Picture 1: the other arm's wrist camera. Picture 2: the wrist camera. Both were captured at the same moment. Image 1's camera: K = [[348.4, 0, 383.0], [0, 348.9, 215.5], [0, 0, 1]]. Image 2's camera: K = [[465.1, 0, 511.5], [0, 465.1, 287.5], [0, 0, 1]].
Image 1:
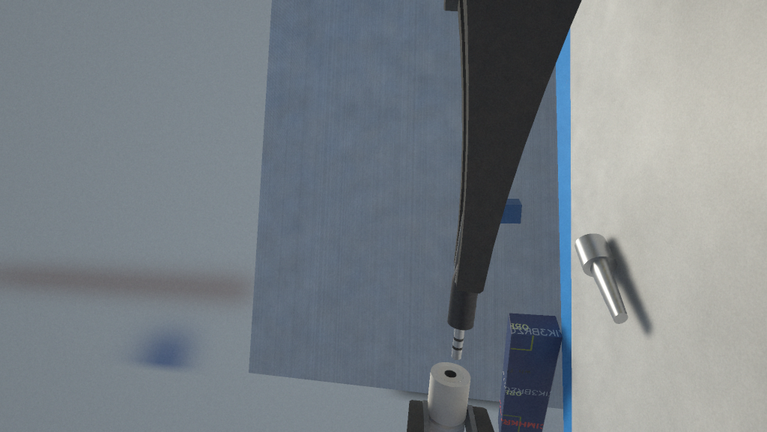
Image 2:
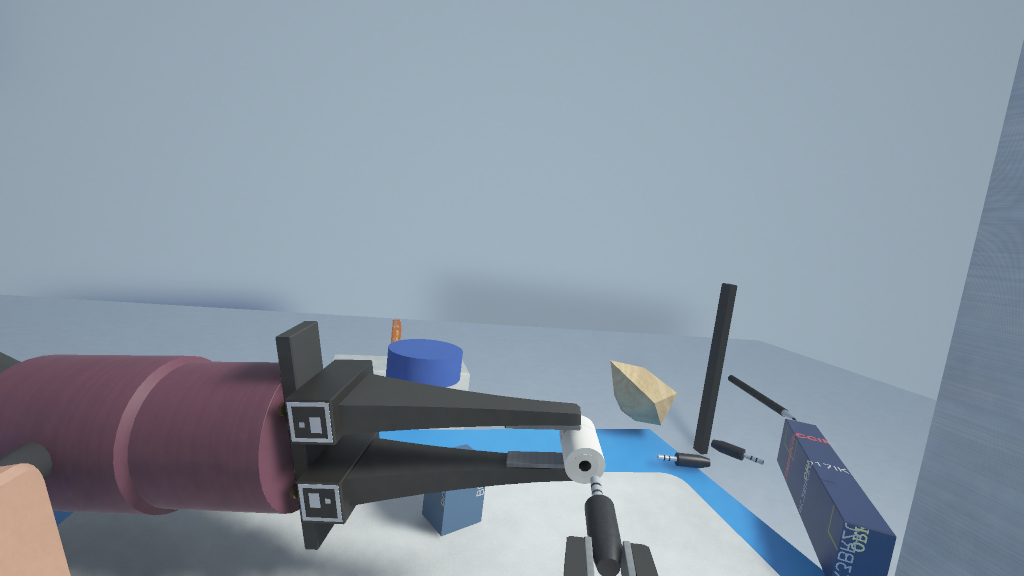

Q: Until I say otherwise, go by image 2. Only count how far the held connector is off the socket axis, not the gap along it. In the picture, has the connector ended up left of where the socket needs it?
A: No

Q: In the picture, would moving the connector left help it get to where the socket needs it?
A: Yes

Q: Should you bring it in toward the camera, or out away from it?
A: In toward the camera

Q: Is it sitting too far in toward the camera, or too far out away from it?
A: Too far out away from it

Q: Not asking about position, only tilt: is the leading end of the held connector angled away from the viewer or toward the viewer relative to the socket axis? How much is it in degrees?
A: Away, 1°
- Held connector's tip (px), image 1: (456, 357)
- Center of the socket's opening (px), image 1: (450, 373)
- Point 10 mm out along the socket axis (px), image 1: (453, 348)
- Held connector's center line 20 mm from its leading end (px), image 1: (462, 307)
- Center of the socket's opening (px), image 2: (585, 466)
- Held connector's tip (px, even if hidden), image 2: (595, 479)
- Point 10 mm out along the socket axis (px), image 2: (589, 484)
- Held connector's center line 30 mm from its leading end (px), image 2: (605, 547)
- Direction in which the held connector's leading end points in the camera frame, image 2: [0.08, -0.22, 0.97]
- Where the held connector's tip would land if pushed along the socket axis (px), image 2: (592, 470)
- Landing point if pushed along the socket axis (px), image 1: (454, 369)
